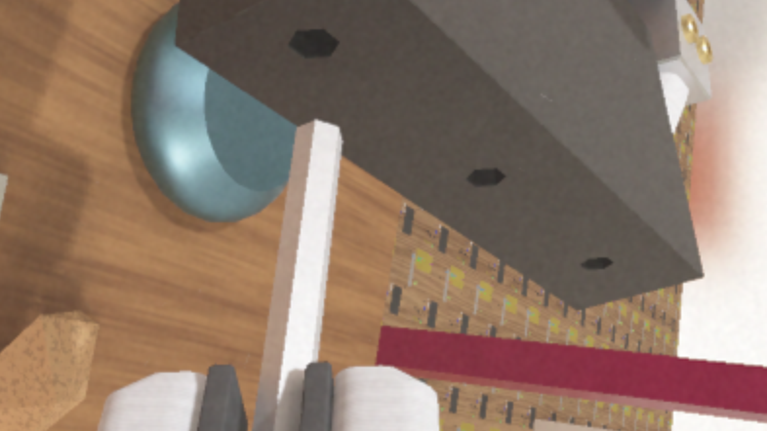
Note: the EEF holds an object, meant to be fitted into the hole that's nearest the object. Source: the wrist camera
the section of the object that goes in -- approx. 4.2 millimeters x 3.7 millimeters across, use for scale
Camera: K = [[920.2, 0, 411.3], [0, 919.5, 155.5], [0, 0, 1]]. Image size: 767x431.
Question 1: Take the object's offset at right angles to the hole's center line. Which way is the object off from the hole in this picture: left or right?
right
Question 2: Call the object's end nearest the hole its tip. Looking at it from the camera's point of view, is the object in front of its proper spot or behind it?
behind
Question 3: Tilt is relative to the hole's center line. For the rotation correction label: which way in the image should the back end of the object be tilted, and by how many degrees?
Right, 6°
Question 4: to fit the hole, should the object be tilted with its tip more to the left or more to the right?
left
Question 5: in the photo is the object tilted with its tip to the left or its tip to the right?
right
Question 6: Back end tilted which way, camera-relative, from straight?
Toward the camera.
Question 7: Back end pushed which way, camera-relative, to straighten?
Away from the camera.
